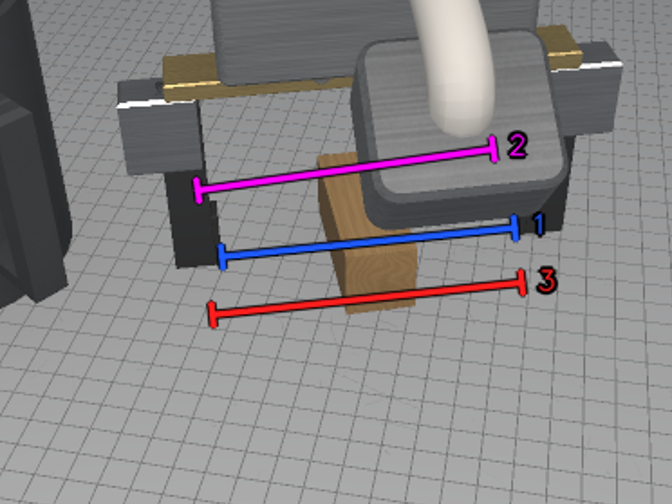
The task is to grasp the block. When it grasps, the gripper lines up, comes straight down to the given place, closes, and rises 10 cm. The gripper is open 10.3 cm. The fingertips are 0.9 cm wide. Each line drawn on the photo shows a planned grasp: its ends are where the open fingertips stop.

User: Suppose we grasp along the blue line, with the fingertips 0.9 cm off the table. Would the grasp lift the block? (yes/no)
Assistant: yes
